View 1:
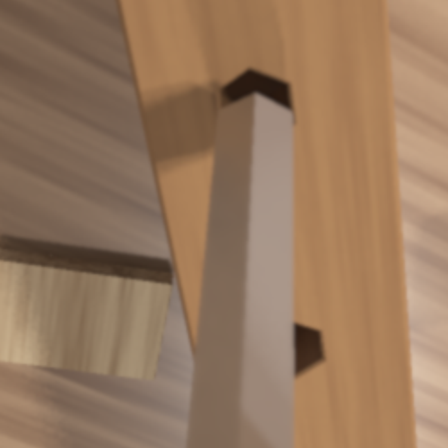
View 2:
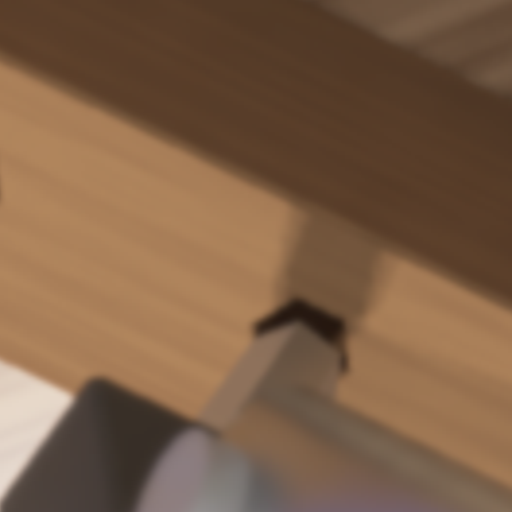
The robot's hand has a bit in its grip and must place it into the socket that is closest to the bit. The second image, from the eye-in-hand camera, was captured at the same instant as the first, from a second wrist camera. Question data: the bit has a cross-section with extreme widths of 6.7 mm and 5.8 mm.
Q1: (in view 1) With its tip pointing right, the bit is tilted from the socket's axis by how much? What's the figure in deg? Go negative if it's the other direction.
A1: 3.9

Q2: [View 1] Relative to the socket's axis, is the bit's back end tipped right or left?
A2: Left

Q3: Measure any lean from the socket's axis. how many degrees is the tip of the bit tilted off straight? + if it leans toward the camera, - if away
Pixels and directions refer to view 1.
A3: +8.4°

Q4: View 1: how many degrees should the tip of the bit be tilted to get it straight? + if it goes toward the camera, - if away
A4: -8.4°

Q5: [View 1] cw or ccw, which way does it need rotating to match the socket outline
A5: ccw
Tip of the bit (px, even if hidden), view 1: (255, 125)
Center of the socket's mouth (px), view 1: (254, 108)
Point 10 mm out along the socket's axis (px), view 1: (258, 167)
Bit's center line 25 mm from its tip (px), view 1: (244, 364)
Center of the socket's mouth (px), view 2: (301, 346)
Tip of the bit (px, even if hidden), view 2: (295, 368)
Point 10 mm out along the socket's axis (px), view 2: (281, 418)
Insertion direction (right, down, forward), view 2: [0.20, -0.44, 0.88]
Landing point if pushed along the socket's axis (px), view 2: (301, 346)
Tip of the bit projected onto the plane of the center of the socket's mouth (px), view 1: (253, 108)
